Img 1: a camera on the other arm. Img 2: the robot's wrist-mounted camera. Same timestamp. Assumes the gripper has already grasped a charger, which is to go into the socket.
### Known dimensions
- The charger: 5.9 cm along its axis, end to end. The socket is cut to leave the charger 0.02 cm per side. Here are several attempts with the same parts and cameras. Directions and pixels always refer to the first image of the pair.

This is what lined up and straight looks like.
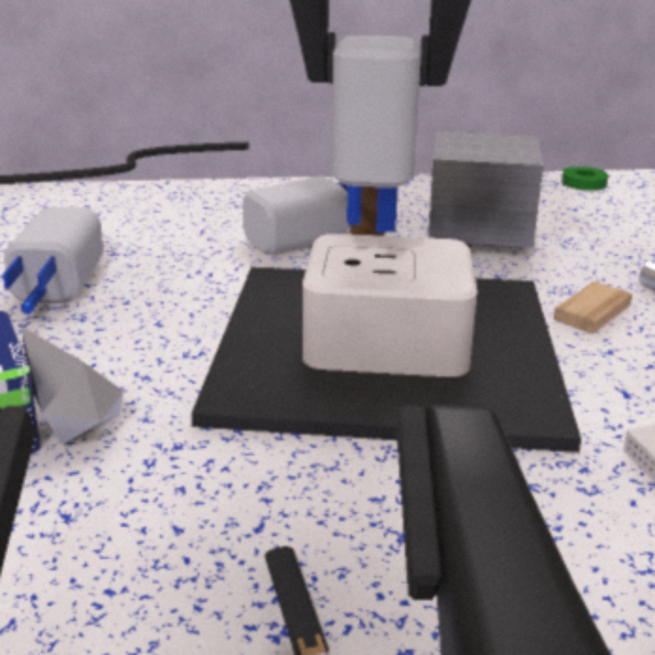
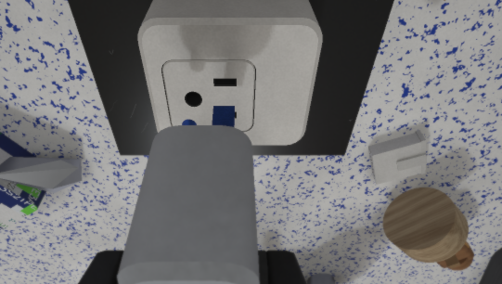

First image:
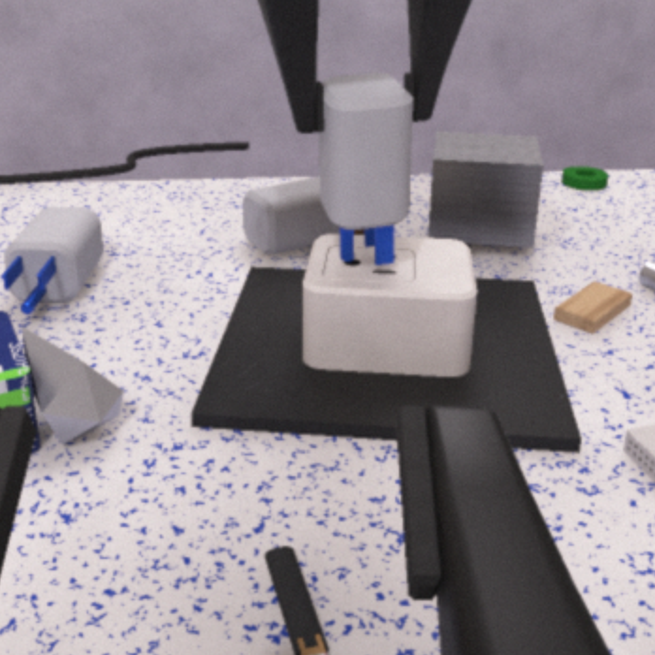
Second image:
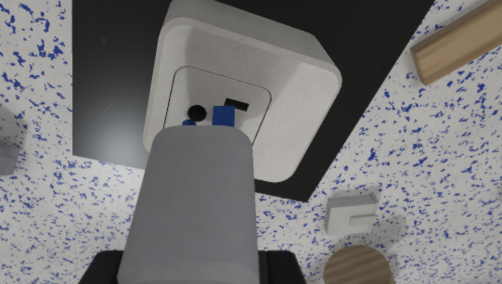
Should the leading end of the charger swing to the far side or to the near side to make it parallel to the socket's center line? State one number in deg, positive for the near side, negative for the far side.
6
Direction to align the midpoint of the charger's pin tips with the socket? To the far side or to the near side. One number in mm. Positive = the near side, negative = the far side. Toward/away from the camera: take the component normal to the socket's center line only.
-1
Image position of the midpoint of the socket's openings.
[369, 263]
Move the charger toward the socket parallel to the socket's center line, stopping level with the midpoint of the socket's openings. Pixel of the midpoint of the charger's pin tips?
[363, 264]
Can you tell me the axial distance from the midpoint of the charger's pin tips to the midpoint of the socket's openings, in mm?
3

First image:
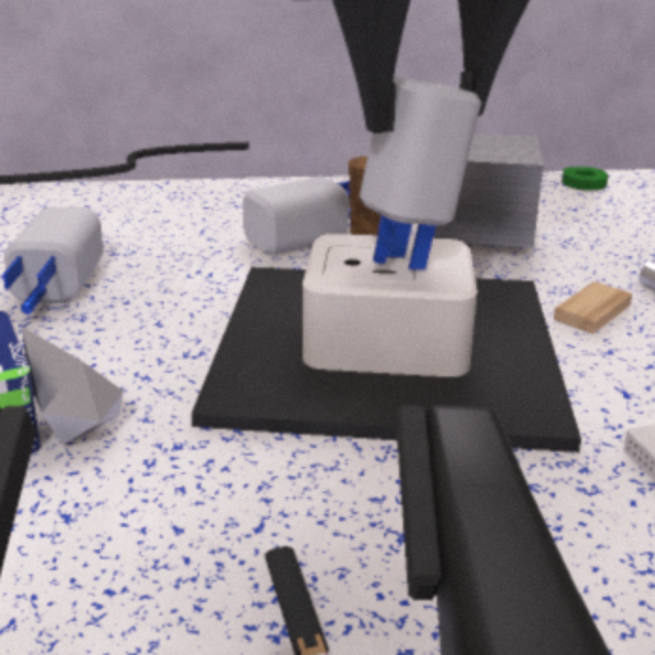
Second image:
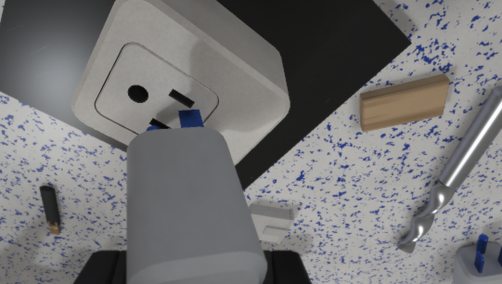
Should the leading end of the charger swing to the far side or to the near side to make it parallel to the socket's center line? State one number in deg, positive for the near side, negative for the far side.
-9
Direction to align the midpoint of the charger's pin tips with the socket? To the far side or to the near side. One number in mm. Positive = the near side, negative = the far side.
-4
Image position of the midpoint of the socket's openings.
[369, 263]
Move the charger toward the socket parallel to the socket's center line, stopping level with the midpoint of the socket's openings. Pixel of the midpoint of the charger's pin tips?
[393, 268]
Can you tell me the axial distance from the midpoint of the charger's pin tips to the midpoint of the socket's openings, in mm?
2

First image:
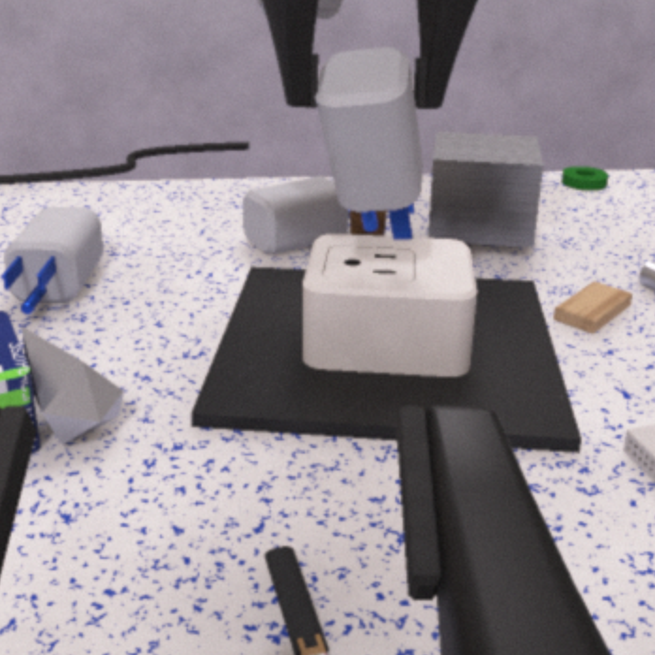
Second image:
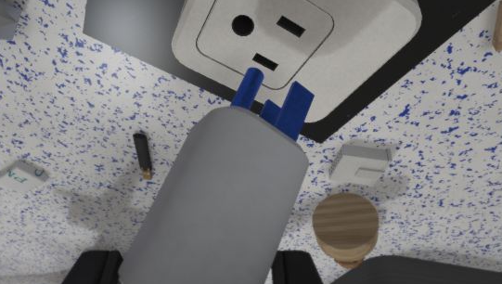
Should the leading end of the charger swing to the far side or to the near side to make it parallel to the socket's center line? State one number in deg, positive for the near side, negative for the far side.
20
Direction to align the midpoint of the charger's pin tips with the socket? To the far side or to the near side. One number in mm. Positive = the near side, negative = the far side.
-2
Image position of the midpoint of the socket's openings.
[369, 263]
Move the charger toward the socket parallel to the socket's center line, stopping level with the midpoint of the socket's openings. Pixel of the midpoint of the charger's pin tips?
[387, 266]
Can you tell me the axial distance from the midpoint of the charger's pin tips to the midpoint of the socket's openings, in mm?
14

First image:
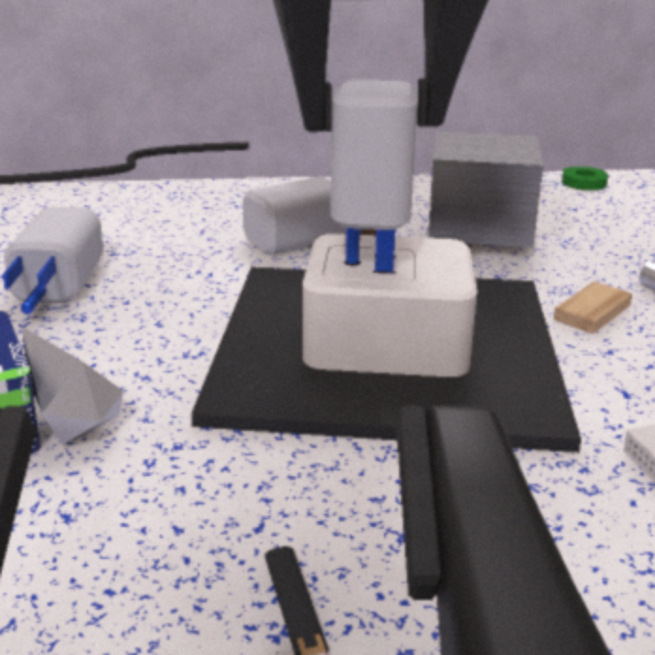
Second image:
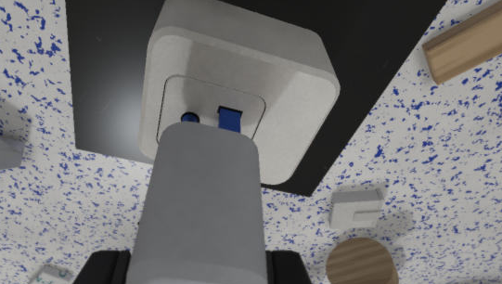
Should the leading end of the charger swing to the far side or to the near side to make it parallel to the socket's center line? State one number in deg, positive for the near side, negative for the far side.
0
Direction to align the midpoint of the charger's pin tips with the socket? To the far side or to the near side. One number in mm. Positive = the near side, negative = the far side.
0
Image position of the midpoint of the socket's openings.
[369, 263]
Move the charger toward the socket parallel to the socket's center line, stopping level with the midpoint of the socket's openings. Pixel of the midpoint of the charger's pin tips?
[369, 263]
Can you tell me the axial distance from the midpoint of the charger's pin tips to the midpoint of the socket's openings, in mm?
0

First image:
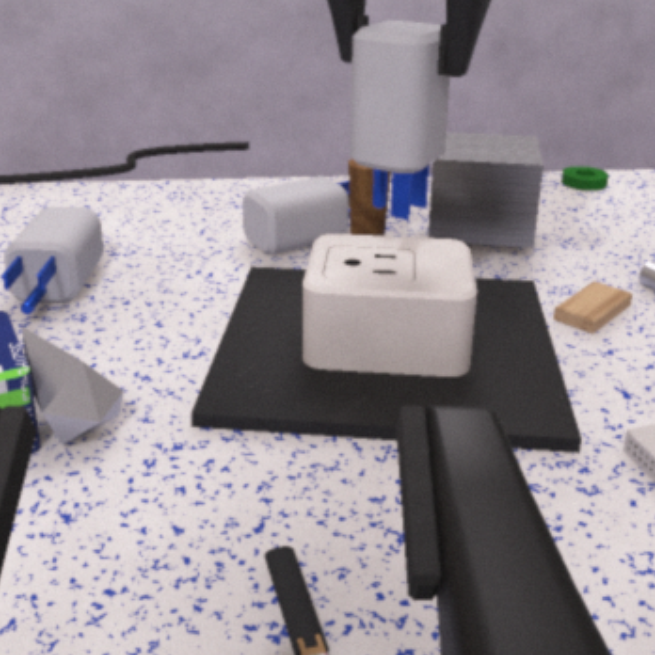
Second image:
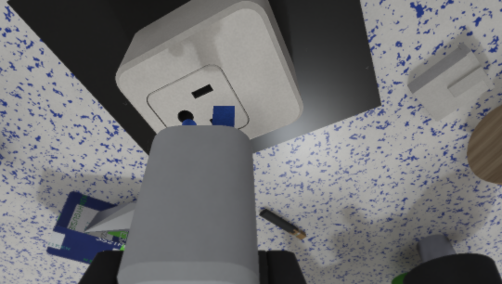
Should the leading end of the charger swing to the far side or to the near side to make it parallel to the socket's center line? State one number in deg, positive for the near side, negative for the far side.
0
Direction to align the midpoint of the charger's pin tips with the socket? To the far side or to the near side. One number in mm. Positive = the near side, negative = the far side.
4
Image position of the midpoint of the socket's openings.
[369, 263]
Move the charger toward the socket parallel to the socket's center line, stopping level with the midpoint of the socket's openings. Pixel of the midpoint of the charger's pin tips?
[392, 259]
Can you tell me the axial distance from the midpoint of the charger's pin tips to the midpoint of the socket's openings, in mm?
18
